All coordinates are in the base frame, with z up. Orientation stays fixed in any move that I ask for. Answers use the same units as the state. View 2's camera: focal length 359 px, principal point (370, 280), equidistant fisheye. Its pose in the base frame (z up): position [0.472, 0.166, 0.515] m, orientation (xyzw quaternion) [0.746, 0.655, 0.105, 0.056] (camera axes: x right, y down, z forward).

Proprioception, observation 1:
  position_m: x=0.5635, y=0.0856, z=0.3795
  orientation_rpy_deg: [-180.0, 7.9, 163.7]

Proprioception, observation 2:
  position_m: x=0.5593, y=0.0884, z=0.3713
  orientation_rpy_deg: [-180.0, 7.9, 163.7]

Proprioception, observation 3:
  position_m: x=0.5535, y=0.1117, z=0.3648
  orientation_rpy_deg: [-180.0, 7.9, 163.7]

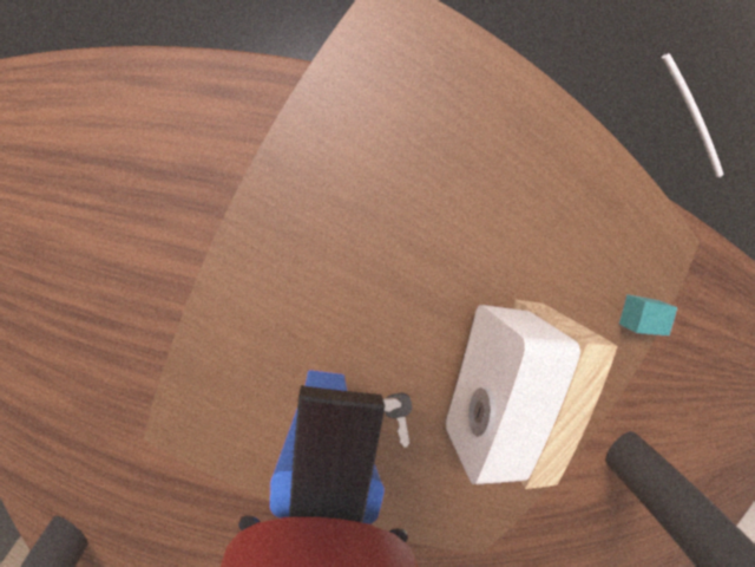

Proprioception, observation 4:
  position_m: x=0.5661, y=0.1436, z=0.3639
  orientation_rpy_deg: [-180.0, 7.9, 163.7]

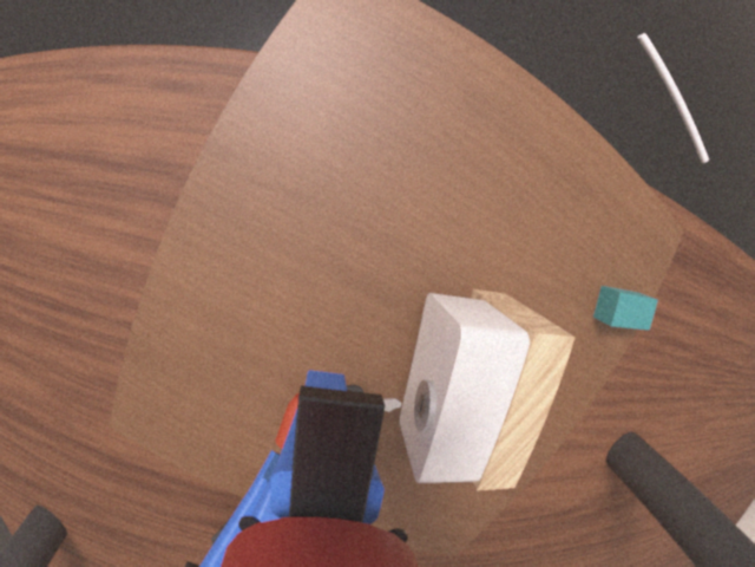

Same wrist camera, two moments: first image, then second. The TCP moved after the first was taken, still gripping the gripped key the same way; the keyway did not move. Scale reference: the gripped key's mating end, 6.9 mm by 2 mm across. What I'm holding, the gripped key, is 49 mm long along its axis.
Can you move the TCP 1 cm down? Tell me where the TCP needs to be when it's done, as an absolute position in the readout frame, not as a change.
x=0.5661, y=0.1436, z=0.3539
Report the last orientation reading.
[-180.0, 7.9, 163.7]
